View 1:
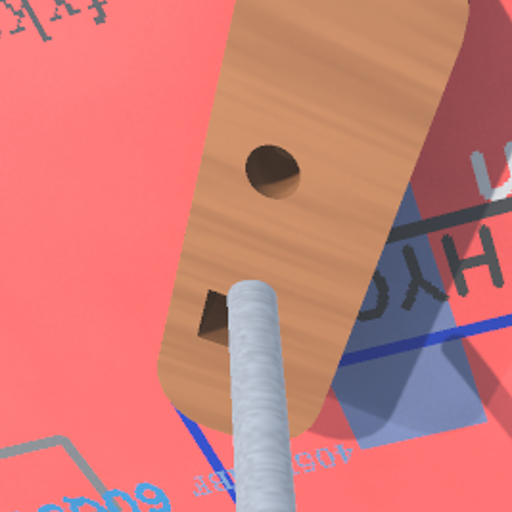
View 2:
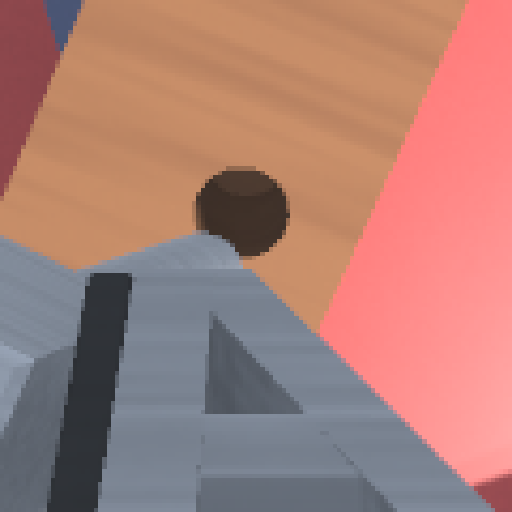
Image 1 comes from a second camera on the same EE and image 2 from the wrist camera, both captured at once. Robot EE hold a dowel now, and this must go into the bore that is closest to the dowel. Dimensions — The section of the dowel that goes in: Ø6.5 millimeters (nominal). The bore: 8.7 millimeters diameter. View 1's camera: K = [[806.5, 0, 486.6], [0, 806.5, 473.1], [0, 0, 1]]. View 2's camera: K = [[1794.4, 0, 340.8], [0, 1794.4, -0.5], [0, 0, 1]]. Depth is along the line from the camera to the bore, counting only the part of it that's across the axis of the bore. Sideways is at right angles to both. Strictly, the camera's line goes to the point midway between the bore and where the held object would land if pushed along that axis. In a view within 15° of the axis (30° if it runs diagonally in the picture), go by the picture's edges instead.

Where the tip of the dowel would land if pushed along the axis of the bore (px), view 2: (219, 155)
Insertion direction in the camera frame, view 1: [-0.02, -0.65, 0.76]
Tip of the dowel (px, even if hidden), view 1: (252, 296)
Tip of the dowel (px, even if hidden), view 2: (202, 276)
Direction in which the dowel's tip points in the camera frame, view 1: [-0.21, -0.80, 0.56]
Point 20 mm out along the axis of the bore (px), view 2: (234, 292)

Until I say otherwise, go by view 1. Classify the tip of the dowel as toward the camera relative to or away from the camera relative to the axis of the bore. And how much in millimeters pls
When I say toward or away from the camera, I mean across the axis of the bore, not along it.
Away, 3.7 mm

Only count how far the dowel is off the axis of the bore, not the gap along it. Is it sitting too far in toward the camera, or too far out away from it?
Too far out away from it
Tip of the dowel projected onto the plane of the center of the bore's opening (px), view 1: (290, 206)

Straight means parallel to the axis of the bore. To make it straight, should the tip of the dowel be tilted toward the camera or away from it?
The tip should be tilted 6.6° away from the camera.

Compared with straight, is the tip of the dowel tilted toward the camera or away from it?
The tip is tilted 6.6° toward the camera.
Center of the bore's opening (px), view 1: (273, 172)

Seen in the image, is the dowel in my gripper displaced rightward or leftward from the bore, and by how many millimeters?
Rightward, 4.5 mm

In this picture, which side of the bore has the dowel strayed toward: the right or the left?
It has strayed toward the right.
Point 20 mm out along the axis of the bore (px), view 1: (247, 223)
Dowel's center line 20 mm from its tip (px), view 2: (124, 309)
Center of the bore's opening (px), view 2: (241, 213)
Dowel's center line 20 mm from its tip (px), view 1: (259, 407)

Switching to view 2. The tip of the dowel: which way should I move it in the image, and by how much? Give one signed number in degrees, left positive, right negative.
12.8°

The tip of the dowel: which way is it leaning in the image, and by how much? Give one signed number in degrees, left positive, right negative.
-12.8°
